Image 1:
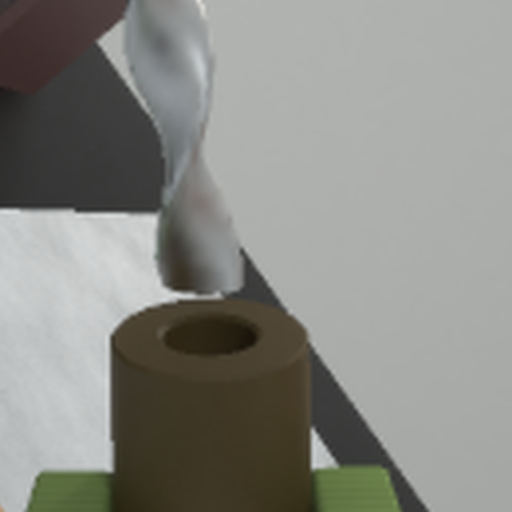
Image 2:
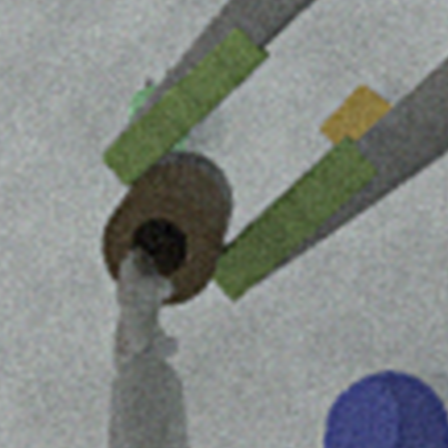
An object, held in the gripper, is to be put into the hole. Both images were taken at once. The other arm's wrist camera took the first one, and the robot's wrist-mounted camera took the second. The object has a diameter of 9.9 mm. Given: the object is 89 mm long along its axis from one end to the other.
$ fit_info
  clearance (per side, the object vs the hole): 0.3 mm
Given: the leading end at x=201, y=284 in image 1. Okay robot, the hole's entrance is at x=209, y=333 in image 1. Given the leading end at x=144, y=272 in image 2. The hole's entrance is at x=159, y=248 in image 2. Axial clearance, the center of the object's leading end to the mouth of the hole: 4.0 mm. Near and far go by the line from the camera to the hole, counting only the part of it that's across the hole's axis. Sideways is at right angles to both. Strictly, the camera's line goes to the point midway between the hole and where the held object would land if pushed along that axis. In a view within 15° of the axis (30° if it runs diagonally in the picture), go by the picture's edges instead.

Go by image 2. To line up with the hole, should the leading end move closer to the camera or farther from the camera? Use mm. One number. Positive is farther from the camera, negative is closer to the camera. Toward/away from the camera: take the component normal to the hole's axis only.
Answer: -4.0

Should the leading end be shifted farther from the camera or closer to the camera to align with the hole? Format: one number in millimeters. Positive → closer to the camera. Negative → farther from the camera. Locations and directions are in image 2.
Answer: 4.0

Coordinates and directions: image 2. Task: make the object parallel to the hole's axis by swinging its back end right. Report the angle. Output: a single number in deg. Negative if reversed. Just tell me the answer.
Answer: -9

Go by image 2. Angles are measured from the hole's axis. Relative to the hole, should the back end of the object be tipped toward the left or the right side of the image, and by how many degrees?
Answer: Toward the left side, 9 degrees

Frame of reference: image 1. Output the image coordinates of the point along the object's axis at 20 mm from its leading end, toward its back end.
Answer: x=178, y=116

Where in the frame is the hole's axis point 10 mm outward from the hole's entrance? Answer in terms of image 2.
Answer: x=151, y=265

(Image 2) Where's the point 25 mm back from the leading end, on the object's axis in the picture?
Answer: x=145, y=323

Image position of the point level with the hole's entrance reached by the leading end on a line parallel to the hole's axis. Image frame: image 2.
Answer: x=147, y=265

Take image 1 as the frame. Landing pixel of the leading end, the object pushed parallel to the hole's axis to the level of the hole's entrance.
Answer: x=202, y=319

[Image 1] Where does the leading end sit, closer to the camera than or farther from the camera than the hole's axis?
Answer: farther

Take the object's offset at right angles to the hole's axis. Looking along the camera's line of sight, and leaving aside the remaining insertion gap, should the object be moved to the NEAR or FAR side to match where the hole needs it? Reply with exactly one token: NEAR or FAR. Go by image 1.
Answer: NEAR
